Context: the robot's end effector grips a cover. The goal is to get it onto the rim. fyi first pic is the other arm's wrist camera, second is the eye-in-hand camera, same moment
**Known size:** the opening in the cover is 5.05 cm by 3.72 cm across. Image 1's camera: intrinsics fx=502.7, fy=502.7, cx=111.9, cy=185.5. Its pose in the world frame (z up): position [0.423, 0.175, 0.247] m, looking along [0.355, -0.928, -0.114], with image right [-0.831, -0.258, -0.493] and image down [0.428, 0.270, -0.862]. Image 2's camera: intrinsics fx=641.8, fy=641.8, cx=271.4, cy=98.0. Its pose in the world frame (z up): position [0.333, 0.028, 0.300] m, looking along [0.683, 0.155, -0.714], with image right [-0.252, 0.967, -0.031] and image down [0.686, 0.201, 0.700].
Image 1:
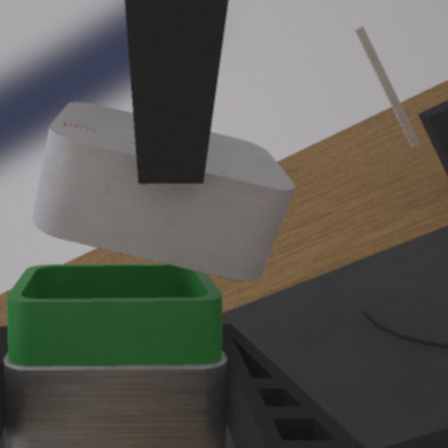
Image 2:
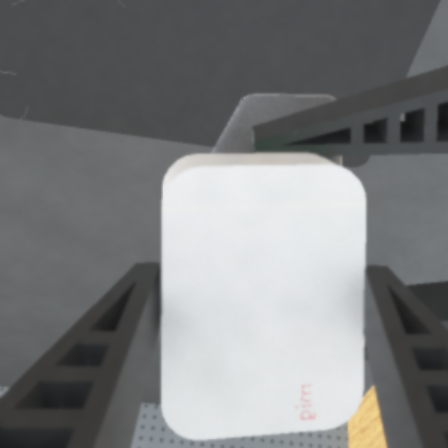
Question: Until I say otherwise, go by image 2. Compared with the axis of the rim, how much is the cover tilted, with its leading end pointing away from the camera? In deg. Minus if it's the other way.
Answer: 17

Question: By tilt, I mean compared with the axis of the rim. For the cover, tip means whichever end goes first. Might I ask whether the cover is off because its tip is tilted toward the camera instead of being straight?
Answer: No

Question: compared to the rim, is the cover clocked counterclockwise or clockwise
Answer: clockwise

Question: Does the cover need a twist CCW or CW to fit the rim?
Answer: It needs a 2° twist CCW.

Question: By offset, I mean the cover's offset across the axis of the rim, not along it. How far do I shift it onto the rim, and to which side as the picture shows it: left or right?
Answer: 3 mm to the right

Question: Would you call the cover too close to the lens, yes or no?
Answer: Yes

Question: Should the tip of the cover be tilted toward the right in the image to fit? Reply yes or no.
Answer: yes

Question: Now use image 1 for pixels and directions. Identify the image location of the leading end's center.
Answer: (147, 222)

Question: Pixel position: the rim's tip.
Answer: (114, 280)

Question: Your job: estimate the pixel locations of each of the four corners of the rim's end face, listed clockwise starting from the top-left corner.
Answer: (29, 264), (199, 263), (227, 300), (1, 302)

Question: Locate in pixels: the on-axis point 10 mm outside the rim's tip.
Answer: (114, 241)

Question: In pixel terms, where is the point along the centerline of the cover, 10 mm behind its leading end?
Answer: (157, 186)

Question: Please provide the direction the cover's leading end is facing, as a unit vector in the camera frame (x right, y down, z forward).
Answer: [-0.22, 0.91, 0.34]

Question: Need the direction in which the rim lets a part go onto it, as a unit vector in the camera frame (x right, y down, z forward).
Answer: [0.01, 1.00, 0.07]

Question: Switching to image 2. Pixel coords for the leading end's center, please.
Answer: (251, 268)

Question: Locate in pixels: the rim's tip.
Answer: (265, 269)

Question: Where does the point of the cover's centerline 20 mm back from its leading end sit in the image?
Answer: (264, 297)

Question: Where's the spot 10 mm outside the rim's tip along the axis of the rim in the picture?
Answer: (260, 290)

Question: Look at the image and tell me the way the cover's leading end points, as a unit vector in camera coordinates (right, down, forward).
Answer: [-0.17, -0.03, 0.99]

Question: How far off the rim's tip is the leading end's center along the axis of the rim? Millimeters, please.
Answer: 15 mm

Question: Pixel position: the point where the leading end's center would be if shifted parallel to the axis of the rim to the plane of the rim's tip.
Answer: (259, 239)

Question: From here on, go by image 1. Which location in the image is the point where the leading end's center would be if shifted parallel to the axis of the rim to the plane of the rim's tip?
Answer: (147, 278)

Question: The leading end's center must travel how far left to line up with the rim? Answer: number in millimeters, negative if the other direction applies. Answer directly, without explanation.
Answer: 9

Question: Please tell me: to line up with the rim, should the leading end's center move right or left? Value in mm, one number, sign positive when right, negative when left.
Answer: -9
